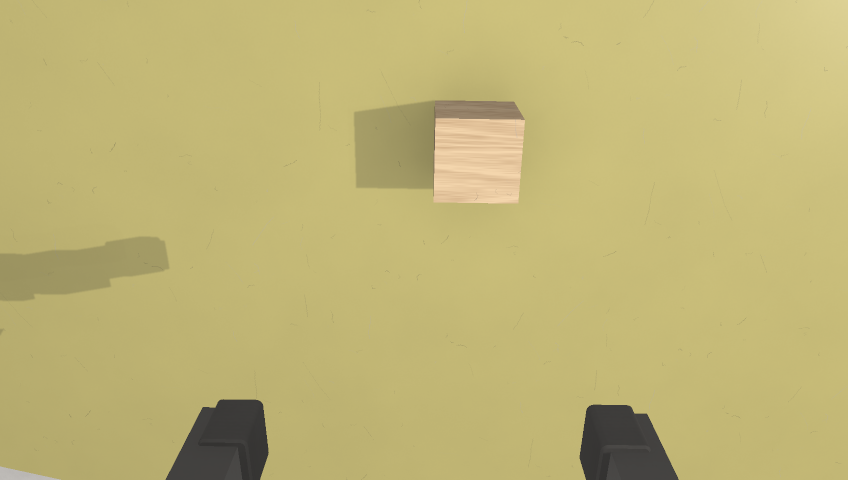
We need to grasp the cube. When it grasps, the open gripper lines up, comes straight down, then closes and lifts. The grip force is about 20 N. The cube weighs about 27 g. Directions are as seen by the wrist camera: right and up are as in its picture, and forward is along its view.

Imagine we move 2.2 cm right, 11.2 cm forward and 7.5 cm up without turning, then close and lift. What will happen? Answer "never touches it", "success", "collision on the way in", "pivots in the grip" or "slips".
success

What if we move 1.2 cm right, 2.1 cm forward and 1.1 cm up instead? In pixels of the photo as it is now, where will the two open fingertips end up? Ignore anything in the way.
(332, 363) and (607, 367)

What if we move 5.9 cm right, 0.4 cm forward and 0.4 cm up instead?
(510, 406) and (819, 410)

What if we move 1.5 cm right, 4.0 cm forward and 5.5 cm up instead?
(349, 206) and (598, 209)

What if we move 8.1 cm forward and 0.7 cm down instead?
(322, 381) and (526, 384)

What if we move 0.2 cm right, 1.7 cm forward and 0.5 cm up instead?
(290, 388) and (573, 392)

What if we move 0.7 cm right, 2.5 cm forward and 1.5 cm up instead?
(314, 346) and (584, 350)
